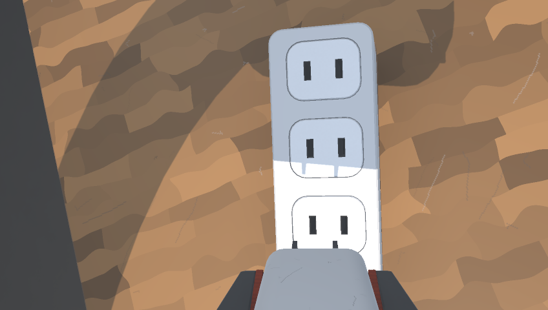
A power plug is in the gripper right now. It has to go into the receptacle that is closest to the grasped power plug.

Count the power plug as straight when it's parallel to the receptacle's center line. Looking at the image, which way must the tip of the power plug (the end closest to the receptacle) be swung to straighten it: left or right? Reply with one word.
right

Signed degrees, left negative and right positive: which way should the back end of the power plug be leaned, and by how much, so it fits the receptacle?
-9°

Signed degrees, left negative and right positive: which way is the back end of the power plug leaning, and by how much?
+9°

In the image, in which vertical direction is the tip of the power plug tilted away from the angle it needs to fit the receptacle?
Up

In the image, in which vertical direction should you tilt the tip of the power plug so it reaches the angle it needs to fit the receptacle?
Down

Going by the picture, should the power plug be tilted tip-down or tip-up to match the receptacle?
tip-down
